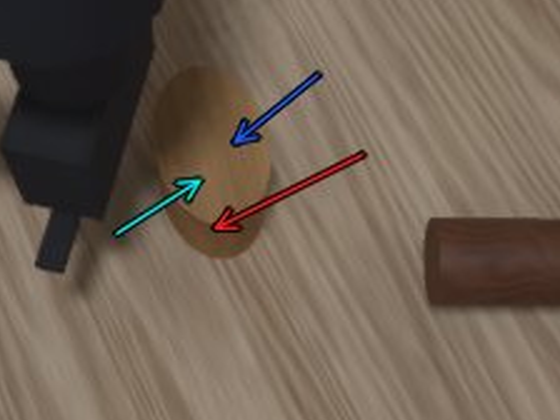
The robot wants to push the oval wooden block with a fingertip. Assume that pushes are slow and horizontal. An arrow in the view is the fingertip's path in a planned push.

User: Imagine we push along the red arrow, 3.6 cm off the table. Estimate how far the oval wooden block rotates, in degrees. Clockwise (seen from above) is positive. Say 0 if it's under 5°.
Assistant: 32
